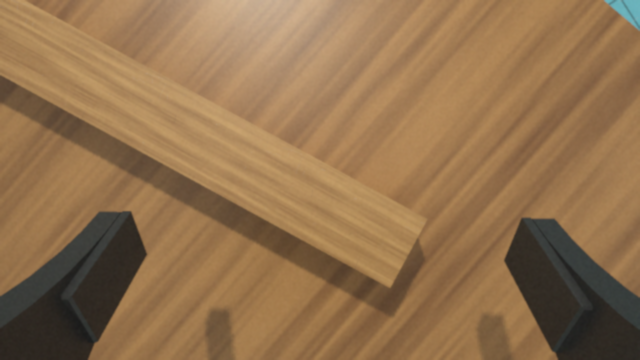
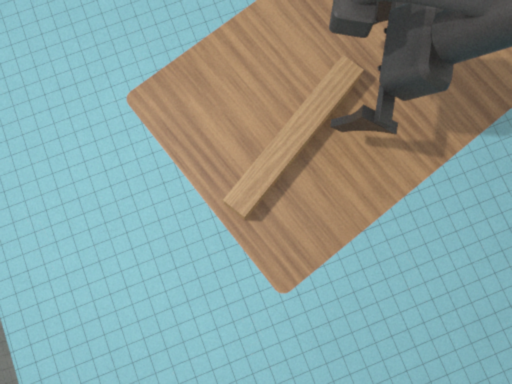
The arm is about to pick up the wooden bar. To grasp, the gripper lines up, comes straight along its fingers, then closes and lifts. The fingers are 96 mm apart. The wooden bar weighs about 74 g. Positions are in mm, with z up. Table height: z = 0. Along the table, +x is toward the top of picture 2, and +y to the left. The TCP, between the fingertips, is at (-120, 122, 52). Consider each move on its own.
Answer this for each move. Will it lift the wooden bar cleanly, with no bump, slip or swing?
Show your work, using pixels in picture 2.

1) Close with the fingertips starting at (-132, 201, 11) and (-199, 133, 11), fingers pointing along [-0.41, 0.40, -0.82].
Open fingertips: (259, 102) and (329, 166)
Their height above the table: 11 mm
Way in: clear.
The fingers overlap it by 22 mm from their tips.
Width at the pads: 28 mm
Once gripped, the pads press on it about 5° from head-on.
Weight: about 74 g
Center of mass: (294, 136)
The pads can hold that.
Answer: Yes.

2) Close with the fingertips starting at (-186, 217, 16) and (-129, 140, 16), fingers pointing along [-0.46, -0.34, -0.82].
Open fingertips: (244, 152) and (320, 97)
Their height above the table: 16 mm
Way in: a finger hits the wooden bar at (320, 82).
Answer: No.

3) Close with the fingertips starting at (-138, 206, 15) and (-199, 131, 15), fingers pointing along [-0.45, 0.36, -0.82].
Open fingertips: (255, 106) and (331, 165)
Their height above the table: 15 mm
Way in: clear.
The fingers overlap it by 17 mm from their tips.
Width at the pads: 25 mm
Once gripped, the pads press on it head-on.
Weight: about 74 g
Center of mass: (294, 136)
The pads can hold that.
Answer: Yes.
